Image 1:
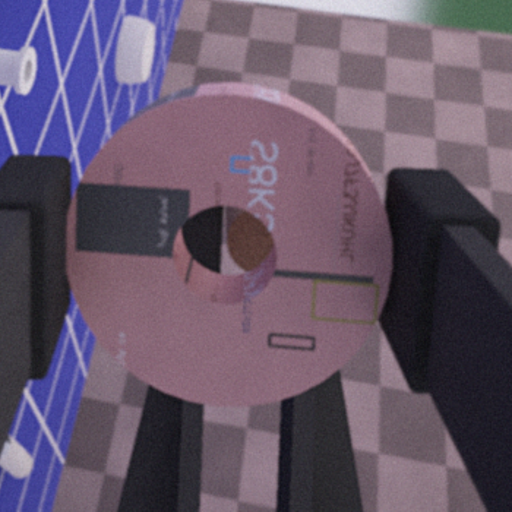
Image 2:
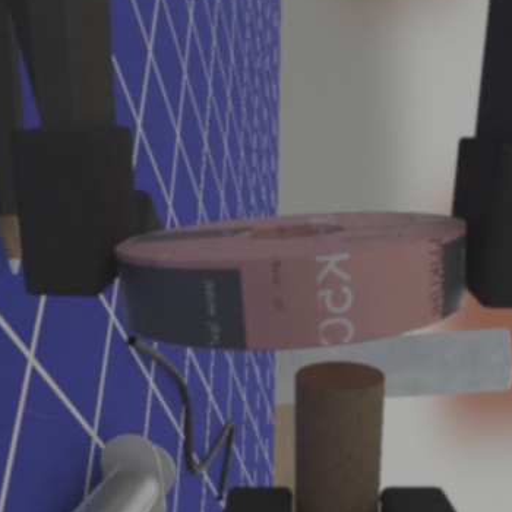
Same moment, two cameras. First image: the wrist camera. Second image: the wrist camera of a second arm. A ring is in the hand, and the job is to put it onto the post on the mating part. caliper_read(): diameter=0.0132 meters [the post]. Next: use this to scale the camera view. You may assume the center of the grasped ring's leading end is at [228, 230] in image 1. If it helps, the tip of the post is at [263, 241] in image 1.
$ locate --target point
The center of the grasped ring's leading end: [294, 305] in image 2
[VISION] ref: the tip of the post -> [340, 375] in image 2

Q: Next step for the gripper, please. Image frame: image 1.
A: Tilt the ring's back end 4 degrees to the right and 2 degrees away from the viewer, pivoting on its leading end. Move the ring 5.8 mm to the right and 6.5 mm away from the viewer. Then guide it straight on.
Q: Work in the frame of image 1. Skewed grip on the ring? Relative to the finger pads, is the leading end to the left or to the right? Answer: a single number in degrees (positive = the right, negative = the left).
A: 6
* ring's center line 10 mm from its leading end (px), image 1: [225, 253]
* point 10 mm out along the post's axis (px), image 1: [267, 265]
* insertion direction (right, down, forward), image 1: [0.03, -0.18, 0.98]
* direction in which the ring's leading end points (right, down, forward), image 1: [0.10, -0.15, 0.98]
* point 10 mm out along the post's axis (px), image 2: [341, 308]
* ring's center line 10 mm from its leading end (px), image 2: [290, 238]
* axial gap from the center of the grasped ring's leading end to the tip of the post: 9.1 mm
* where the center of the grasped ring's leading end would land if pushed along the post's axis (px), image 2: [294, 363]
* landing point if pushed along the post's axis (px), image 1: [227, 210]
